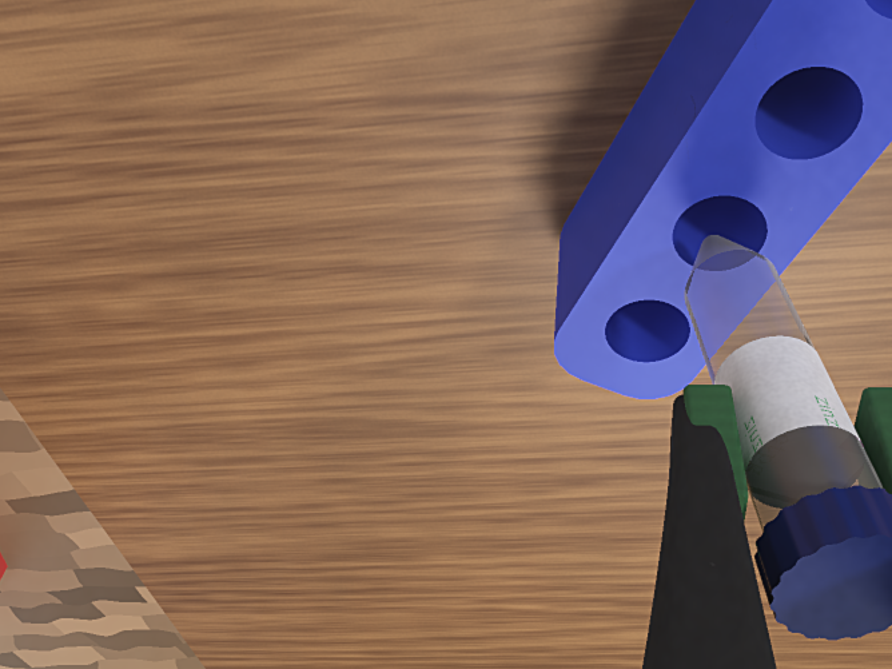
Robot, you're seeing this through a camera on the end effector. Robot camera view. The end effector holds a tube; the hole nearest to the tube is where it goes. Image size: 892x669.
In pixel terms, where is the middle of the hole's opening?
(719, 234)
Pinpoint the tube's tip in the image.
(712, 244)
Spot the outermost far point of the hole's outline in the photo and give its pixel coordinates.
(724, 270)
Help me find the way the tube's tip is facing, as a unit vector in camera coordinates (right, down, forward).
[-0.04, -0.62, 0.78]
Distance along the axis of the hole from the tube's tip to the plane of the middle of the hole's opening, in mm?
2 mm
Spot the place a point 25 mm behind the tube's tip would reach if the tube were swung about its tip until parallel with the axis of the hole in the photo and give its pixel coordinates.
(725, 340)
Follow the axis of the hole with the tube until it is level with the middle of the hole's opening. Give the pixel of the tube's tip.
(711, 236)
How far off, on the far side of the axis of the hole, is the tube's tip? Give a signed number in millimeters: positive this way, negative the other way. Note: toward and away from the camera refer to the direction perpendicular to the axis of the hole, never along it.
0
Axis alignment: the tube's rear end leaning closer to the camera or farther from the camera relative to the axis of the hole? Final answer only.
Closer
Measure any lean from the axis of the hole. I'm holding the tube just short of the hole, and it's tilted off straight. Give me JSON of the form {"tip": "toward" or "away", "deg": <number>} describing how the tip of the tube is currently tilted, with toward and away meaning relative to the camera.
{"tip": "away", "deg": 2.8}
